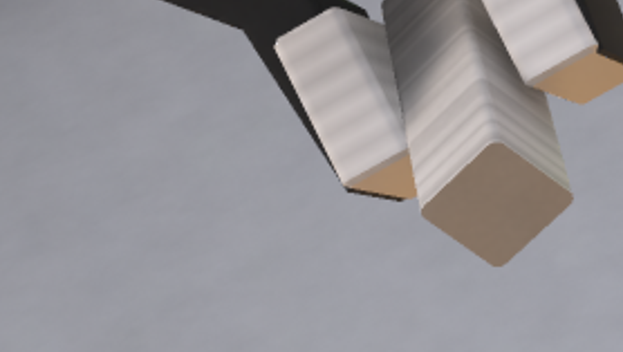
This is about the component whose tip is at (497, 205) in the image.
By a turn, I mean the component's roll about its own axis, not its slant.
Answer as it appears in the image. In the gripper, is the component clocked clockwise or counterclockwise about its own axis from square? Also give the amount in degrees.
Counterclockwise, 16°
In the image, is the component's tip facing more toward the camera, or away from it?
Toward
